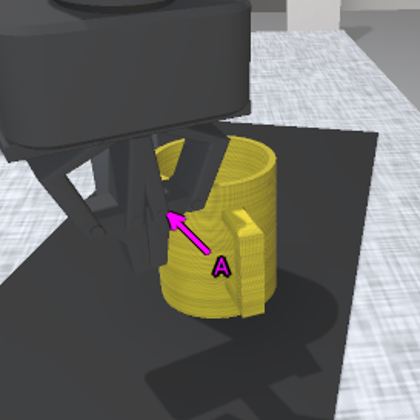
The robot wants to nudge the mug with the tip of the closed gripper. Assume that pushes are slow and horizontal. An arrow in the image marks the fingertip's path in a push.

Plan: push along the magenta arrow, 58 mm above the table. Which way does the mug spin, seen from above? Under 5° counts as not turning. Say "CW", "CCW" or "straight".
CW
